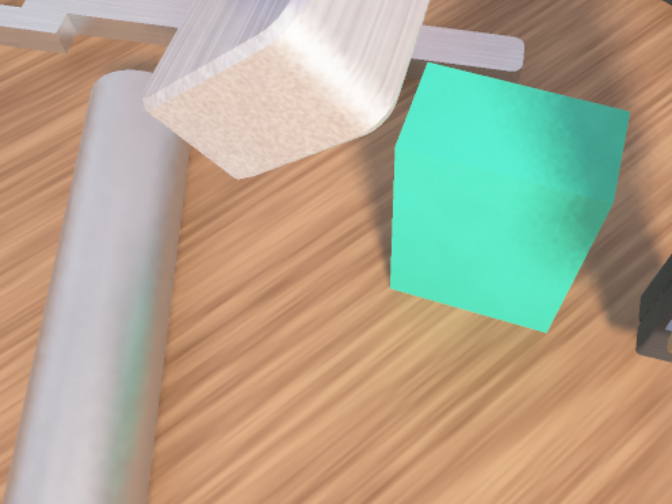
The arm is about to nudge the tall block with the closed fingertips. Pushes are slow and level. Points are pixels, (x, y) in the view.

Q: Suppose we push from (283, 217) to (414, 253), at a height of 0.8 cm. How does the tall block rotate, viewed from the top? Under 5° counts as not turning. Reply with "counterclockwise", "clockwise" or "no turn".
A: no turn
